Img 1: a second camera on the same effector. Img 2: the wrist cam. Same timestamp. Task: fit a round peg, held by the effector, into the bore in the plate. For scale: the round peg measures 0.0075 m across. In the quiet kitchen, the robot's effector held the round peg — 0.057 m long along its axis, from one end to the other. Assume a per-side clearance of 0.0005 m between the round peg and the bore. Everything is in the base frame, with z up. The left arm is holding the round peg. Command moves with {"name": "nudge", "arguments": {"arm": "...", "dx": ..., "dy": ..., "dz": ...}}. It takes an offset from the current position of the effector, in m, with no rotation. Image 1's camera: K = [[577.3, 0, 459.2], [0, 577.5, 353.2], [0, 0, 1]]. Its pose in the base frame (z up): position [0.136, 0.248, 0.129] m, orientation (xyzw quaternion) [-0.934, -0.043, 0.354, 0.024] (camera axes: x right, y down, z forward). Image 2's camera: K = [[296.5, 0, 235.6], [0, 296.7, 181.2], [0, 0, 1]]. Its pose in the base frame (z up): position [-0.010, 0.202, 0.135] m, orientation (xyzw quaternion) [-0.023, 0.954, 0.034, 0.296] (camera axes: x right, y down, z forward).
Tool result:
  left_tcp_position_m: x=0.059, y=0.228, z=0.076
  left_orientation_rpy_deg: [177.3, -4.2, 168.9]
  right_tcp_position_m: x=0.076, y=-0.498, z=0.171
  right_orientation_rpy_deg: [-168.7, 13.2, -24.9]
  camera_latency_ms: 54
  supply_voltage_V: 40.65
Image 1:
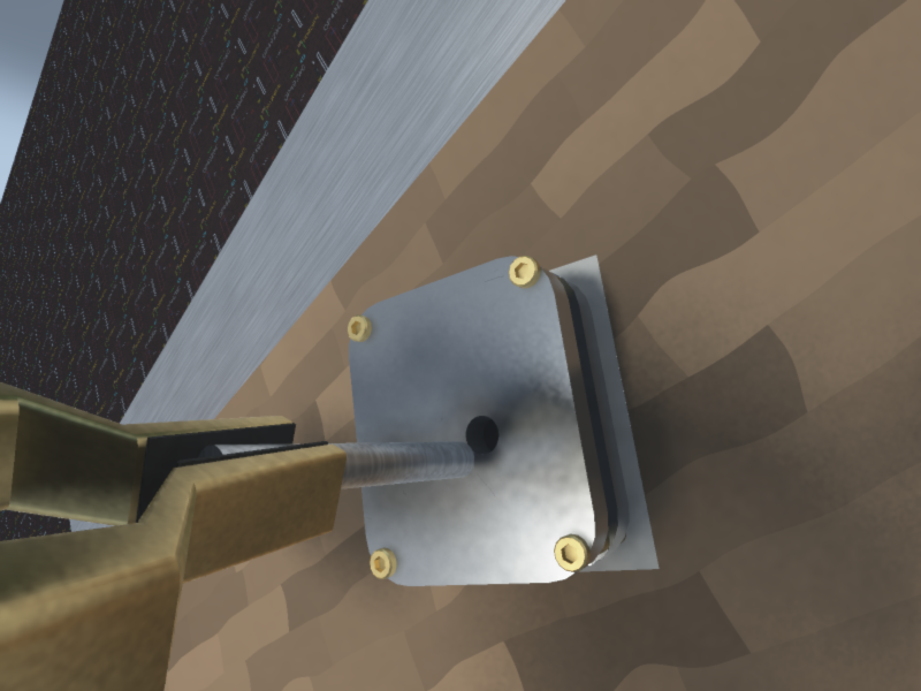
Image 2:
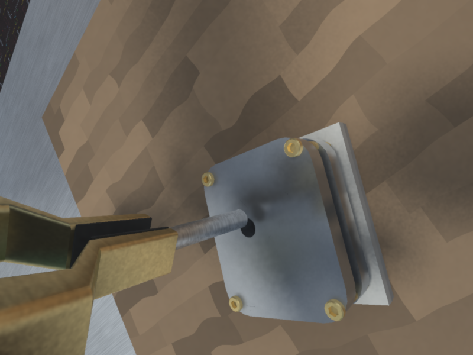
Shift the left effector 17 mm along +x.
{"name": "nudge", "arguments": {"arm": "left", "dx": 0.017, "dy": 0.000, "dz": 0.000}}
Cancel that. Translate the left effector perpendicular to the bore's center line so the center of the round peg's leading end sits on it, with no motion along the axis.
{"name": "nudge", "arguments": {"arm": "left", "dx": 0.001, "dy": 0.005, "dz": 0.000}}
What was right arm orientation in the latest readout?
[-168.7, 13.2, -24.9]
